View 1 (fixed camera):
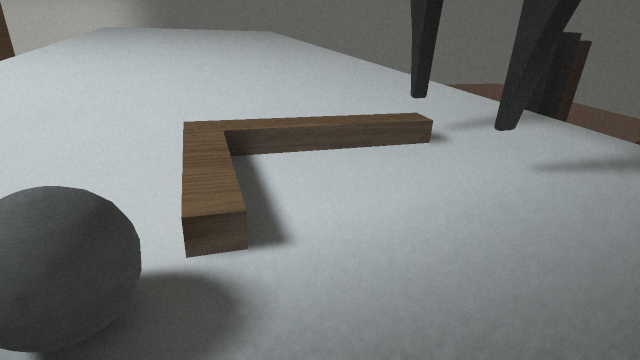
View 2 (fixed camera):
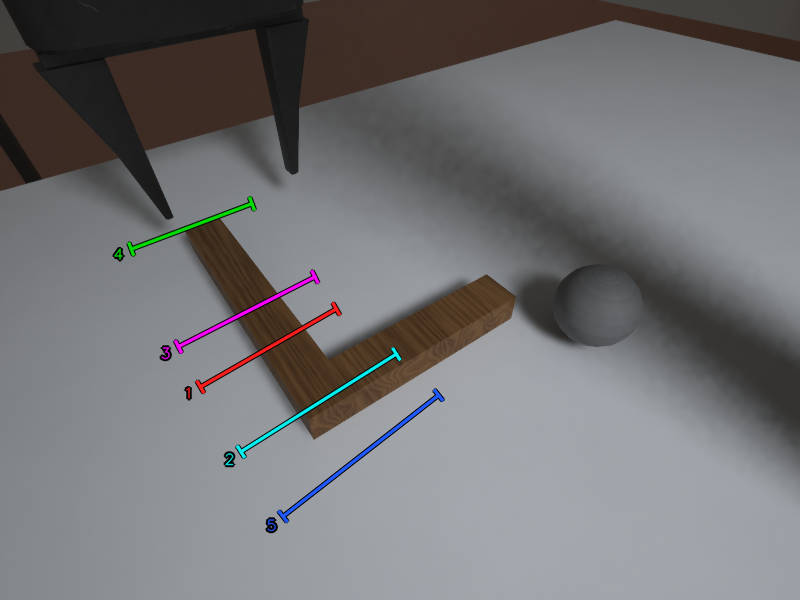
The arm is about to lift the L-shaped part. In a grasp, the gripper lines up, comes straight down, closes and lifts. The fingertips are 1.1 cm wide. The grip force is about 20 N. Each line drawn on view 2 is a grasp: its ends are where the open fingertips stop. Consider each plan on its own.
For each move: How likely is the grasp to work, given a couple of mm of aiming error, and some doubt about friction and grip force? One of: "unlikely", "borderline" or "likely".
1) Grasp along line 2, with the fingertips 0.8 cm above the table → unlikely
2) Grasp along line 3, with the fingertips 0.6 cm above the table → likely
